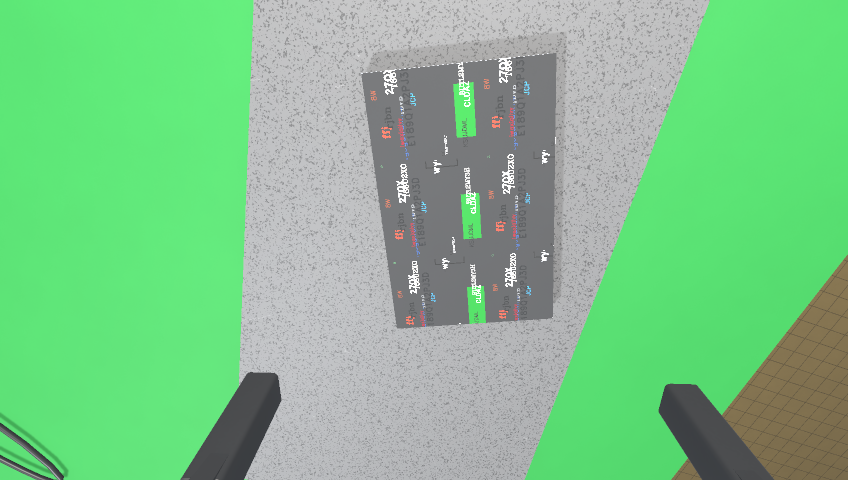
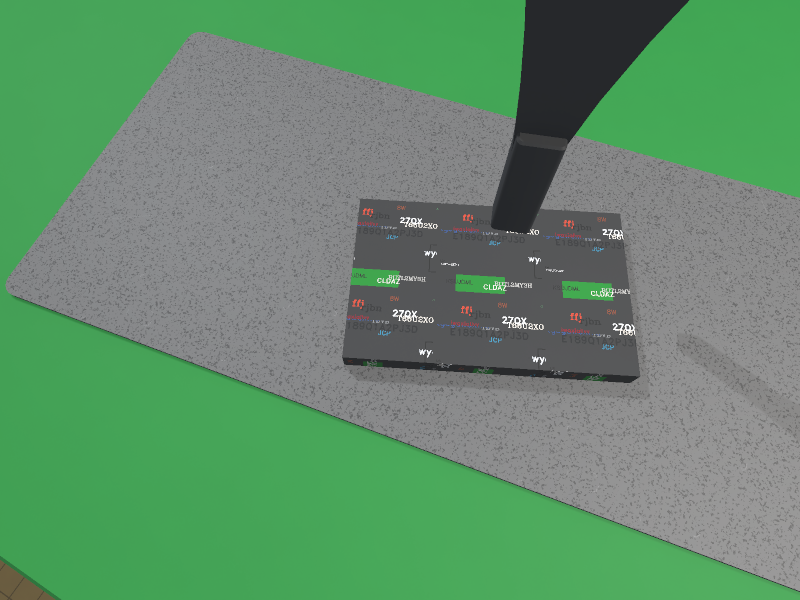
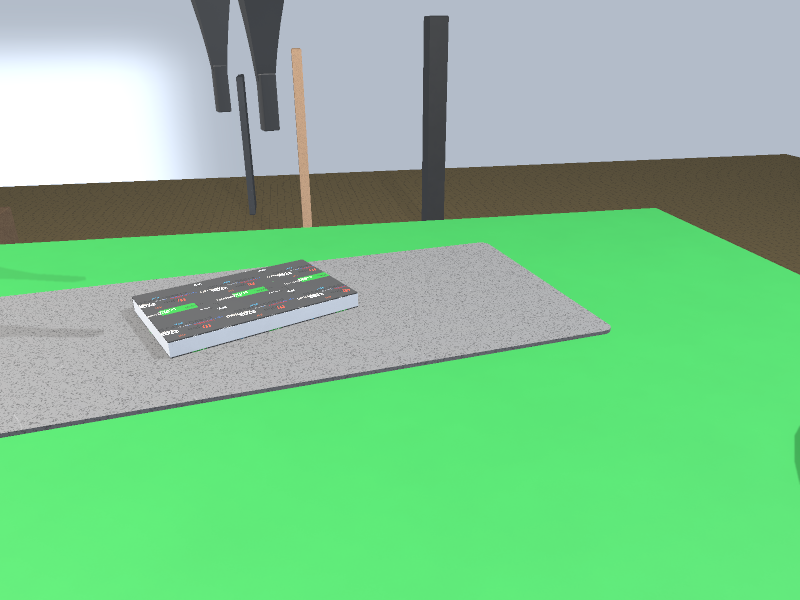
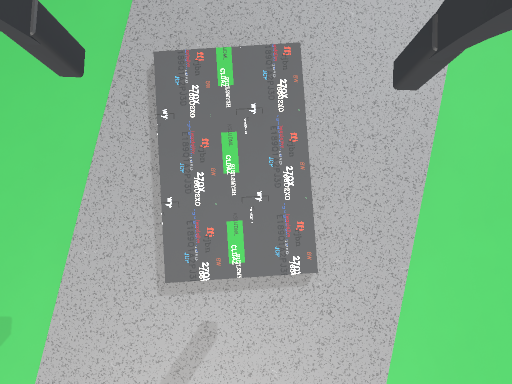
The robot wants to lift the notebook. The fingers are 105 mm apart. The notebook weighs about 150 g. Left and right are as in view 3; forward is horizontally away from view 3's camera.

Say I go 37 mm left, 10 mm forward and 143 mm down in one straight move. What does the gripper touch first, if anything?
The notebook
